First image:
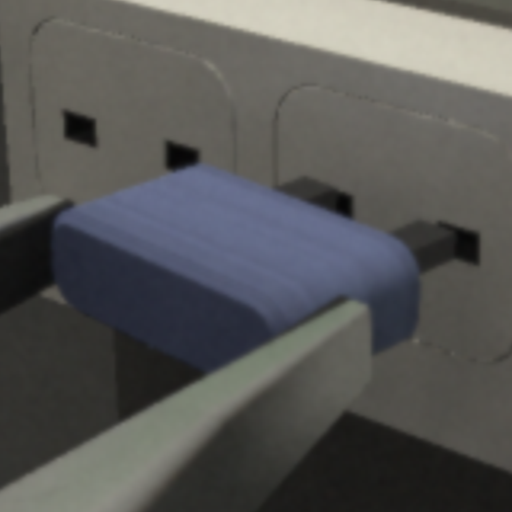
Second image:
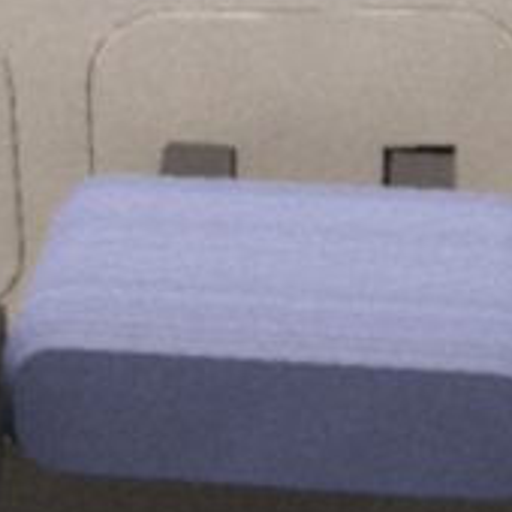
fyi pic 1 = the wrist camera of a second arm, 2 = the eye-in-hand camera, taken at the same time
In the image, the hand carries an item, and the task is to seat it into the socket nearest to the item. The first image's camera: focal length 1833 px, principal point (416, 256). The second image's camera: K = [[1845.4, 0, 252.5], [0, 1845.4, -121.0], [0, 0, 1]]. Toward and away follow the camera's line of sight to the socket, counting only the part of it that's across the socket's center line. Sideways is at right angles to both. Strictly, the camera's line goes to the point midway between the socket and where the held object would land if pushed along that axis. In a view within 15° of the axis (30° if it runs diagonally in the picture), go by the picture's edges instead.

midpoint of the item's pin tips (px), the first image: (380, 215)
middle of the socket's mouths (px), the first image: (393, 223)
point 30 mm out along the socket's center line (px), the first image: (255, 295)
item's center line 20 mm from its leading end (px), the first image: (277, 257)
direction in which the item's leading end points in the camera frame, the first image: [0.66, -0.29, 0.69]
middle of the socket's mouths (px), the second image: (309, 168)
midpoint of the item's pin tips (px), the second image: (310, 164)
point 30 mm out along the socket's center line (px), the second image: (319, 344)
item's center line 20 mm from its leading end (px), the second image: (295, 275)
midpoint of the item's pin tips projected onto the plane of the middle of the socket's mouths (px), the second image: (309, 146)
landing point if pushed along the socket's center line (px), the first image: (394, 207)

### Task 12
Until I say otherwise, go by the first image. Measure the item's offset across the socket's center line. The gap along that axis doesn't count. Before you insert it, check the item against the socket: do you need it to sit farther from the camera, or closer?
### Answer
Farther

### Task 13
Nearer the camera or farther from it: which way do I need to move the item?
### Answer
Farther from it.

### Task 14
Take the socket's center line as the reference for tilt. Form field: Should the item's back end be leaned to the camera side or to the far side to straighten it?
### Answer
The back end should be leaned 4° to the camera side.

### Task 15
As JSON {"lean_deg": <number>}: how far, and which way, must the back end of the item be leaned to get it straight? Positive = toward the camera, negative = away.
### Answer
{"lean_deg": 4}

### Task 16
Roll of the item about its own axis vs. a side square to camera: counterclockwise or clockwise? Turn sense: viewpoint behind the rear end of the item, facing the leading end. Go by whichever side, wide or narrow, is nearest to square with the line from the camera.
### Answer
clockwise

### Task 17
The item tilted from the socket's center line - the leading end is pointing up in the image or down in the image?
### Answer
down
